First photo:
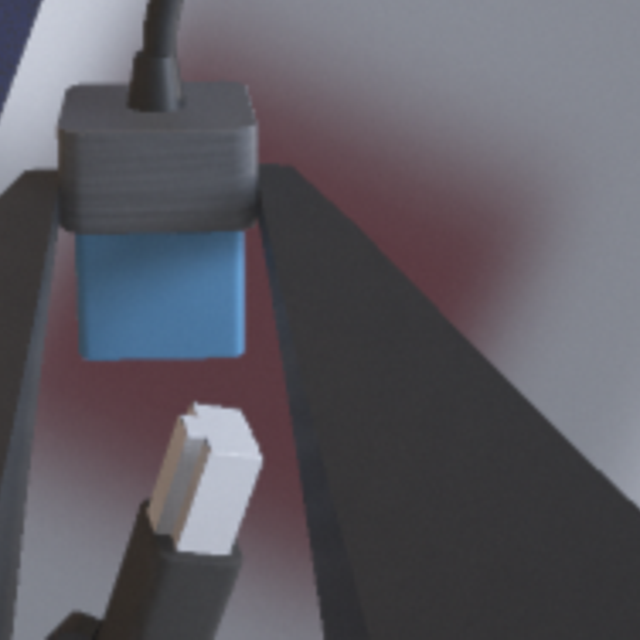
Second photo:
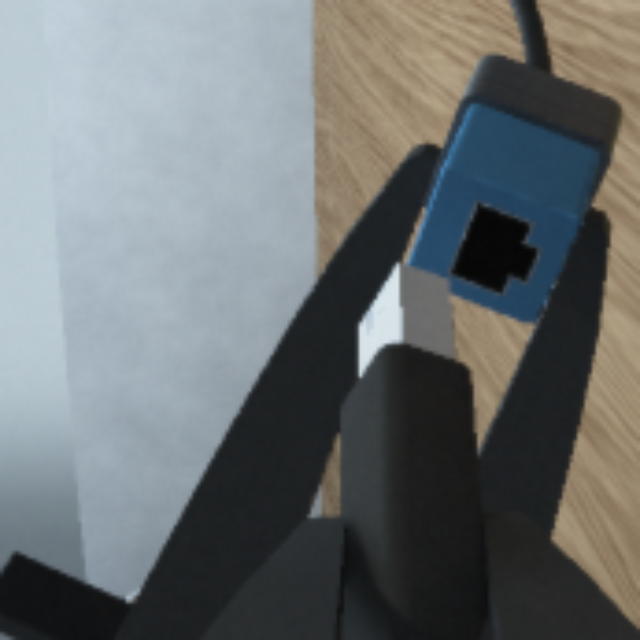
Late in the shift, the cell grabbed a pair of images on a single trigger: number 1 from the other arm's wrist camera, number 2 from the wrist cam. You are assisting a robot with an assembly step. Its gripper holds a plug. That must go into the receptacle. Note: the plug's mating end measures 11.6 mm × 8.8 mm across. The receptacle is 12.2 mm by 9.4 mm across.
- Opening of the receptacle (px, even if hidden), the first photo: (160, 326)
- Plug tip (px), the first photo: (226, 429)
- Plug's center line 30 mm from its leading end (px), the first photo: (160, 618)
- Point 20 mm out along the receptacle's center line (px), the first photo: (163, 470)
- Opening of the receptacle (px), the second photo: (490, 249)
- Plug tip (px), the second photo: (403, 302)
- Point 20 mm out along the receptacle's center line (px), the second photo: (454, 347)
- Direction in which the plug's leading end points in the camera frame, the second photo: [-0.02, -0.58, 0.81]
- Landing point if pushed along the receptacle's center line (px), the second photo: (429, 241)
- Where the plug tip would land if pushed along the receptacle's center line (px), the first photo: (226, 333)
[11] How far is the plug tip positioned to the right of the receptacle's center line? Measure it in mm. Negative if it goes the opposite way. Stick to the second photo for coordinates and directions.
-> -7.6
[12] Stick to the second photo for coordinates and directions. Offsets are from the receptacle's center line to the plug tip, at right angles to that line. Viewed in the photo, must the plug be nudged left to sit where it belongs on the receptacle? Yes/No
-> No
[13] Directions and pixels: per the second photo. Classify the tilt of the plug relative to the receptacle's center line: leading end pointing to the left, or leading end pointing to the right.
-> Left
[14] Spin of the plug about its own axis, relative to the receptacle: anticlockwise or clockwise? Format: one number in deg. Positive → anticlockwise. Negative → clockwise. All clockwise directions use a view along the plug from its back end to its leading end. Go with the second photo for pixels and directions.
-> -10
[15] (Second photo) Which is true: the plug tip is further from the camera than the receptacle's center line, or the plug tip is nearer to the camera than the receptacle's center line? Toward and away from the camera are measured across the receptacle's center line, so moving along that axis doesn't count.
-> Further
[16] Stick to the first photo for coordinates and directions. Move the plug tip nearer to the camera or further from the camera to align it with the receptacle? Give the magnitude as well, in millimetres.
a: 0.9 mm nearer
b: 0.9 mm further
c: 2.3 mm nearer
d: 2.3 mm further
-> d
